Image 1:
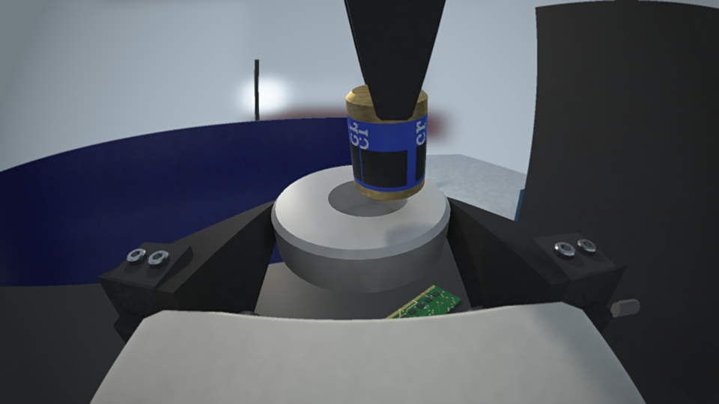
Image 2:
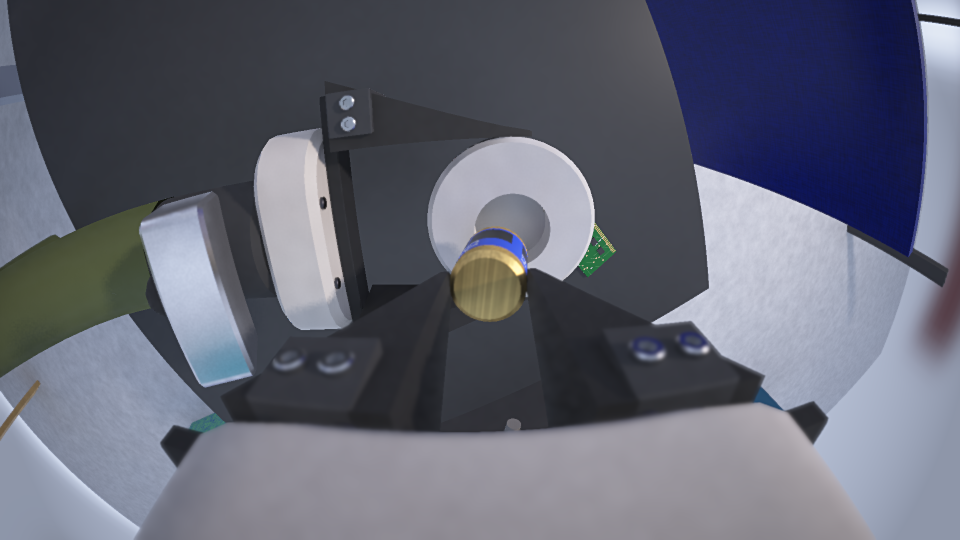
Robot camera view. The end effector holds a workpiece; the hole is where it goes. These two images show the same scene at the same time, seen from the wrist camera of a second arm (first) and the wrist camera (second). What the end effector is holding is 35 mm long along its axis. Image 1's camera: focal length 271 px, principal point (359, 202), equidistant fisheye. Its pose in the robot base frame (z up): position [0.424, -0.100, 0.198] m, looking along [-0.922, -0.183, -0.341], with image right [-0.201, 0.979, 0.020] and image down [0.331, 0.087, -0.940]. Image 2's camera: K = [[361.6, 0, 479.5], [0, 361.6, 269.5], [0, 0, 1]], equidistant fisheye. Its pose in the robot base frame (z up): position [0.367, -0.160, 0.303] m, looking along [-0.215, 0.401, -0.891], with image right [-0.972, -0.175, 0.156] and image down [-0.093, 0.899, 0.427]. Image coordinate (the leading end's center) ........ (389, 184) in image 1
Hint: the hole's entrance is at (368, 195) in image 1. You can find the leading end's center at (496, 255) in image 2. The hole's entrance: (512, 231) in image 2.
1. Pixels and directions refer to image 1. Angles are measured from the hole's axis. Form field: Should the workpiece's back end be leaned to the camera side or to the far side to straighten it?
The back end should be leaned 7° to the far side.
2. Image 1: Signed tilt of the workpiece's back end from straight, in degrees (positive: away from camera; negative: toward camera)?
-7°
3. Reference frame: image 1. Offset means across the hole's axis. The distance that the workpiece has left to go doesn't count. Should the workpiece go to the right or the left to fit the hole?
It should go to the left.
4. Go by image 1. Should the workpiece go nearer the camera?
No
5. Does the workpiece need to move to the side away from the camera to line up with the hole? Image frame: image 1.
Yes
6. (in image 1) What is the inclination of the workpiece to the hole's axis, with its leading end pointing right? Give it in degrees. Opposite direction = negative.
2
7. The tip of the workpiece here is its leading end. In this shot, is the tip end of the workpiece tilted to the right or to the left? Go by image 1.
It's tilted to the right.
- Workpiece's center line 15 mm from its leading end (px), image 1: (388, 146)
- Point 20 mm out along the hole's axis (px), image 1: (367, 147)
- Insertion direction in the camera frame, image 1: [0.03, 0.87, 0.49]
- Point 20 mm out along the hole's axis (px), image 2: (517, 246)
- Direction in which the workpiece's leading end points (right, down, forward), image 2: [0.13, -0.35, 0.93]
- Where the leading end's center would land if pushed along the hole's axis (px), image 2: (495, 248)
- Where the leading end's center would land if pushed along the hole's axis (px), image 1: (389, 203)
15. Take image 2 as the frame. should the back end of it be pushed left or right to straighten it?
right
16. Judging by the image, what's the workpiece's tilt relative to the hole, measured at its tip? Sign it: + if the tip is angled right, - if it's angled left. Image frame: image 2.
6°
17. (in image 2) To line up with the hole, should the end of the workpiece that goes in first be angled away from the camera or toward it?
toward
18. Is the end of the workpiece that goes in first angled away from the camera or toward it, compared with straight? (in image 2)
away
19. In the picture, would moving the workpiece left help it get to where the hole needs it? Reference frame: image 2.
No
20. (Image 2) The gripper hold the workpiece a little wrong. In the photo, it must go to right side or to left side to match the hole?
Right side
